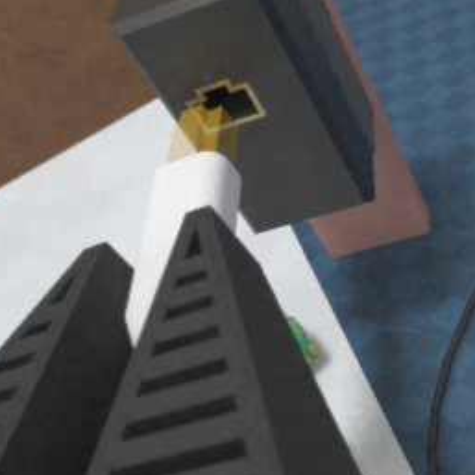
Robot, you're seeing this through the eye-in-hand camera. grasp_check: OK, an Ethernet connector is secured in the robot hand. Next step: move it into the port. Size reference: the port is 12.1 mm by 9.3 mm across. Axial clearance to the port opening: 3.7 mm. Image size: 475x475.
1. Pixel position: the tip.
(206,125)
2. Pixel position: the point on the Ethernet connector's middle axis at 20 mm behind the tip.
(195,195)
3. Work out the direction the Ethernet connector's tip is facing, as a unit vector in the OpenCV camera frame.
[-0.02, -0.74, 0.68]
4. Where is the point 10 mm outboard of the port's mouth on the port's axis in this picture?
(221,139)
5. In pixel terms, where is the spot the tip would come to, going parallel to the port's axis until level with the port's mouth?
(208,114)
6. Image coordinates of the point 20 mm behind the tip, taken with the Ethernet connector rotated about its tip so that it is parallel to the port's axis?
(195,192)
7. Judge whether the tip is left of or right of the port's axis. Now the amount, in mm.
left, 3.5 mm
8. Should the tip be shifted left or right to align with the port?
right
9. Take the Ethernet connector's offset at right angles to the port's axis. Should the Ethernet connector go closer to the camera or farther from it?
Closer
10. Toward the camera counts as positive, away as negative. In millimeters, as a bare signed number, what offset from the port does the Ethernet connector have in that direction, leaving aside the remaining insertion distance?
-2.3
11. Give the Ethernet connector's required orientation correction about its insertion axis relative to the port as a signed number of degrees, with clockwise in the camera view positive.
4°
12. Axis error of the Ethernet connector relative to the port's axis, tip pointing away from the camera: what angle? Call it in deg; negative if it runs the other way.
-2
